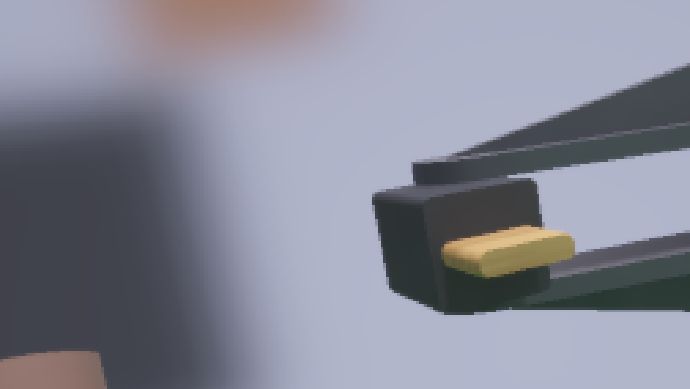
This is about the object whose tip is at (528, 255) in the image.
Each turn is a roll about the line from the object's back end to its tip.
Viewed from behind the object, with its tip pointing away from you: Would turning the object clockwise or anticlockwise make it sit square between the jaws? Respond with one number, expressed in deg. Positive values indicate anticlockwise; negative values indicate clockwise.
2
